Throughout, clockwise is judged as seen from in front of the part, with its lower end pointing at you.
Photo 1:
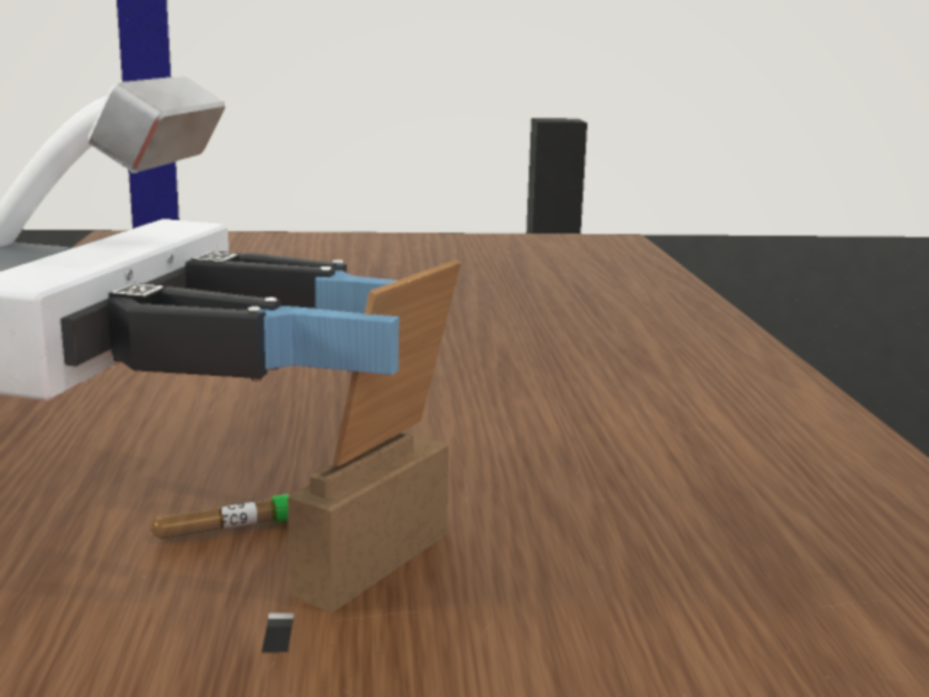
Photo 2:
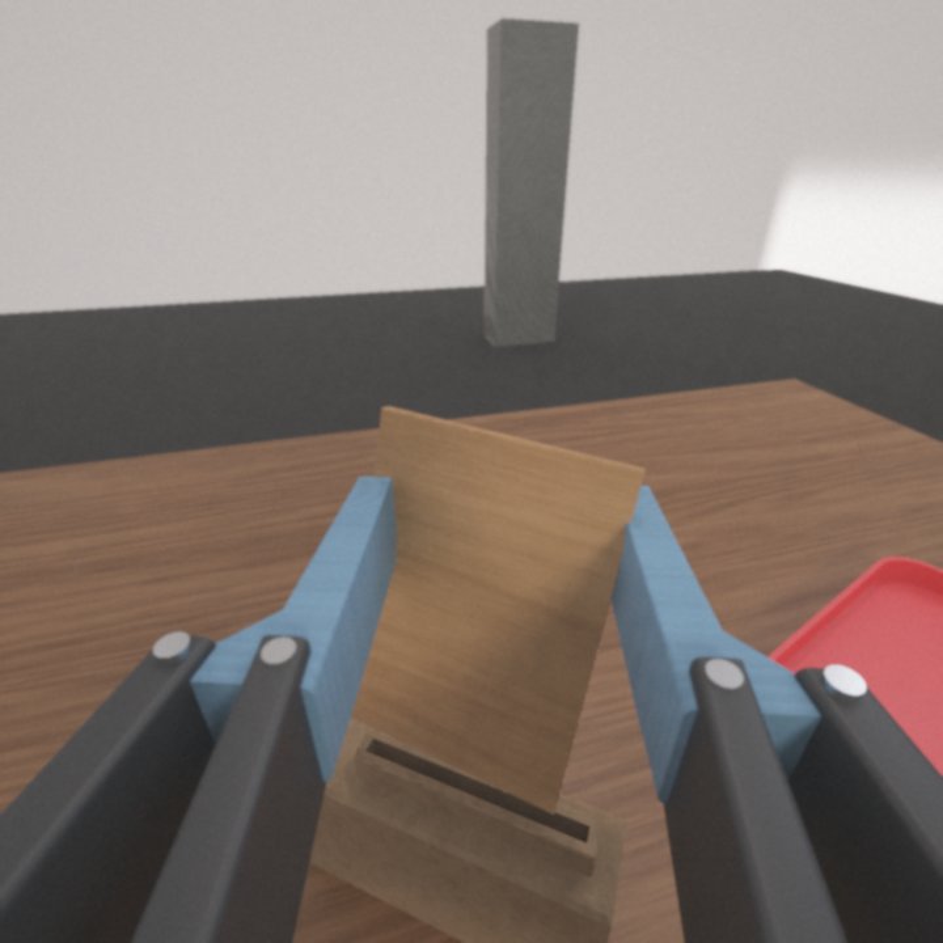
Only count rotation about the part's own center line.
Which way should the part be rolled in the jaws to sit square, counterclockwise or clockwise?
clockwise
